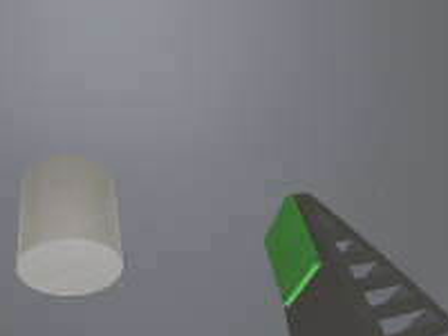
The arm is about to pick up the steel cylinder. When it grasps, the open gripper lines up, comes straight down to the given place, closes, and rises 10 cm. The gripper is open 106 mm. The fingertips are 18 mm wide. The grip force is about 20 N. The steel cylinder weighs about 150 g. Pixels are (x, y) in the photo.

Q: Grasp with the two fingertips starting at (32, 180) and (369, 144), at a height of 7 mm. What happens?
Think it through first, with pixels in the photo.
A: Way in: a finger hits the steel cylinder at (33, 264).
Answer: A finger hits the steel cylinder on the way in.
